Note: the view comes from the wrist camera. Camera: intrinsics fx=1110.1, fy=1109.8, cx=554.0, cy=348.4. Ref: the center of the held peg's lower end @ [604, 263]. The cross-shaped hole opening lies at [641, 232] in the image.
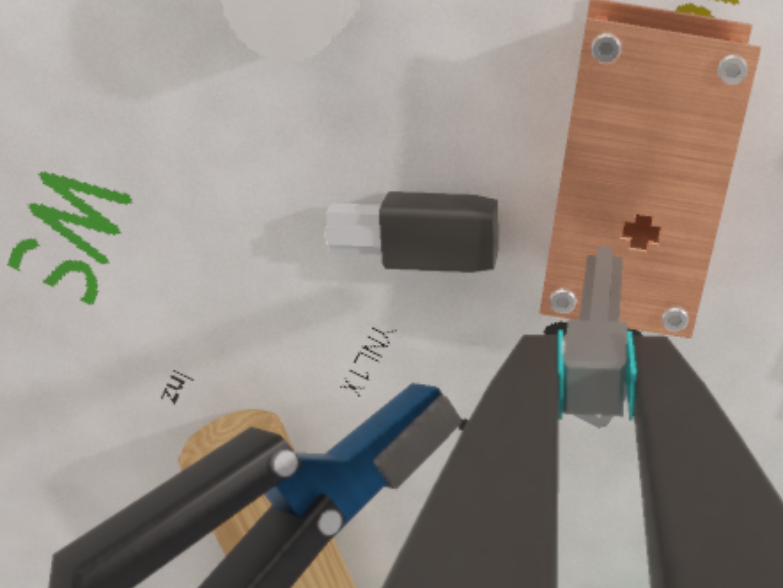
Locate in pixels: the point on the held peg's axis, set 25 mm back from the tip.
[600, 308]
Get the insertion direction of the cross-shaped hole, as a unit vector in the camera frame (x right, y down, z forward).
[0.06, -0.49, 0.87]
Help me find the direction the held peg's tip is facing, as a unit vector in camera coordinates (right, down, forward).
[0.08, -0.46, 0.88]
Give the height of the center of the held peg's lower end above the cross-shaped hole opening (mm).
13.5
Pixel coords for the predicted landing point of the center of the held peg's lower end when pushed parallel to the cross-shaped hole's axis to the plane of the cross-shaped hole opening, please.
[606, 240]
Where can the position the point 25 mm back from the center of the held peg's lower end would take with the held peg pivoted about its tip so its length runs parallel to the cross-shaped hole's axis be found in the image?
[602, 311]
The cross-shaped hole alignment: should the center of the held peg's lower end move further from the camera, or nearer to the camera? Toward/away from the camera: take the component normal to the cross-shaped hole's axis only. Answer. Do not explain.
Nearer
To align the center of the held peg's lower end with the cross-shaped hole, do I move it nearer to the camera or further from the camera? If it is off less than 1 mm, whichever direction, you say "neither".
Nearer
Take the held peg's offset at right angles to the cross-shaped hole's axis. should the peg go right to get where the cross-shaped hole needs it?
yes
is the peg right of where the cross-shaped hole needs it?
no
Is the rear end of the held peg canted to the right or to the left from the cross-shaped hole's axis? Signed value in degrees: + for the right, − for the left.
-1
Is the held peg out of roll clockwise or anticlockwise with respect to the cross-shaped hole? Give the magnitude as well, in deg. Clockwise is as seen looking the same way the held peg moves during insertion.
8° anticlockwise
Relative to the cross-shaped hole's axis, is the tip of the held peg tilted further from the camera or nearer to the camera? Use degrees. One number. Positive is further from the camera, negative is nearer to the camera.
1
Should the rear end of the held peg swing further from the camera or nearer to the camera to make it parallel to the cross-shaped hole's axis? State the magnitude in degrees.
1° further
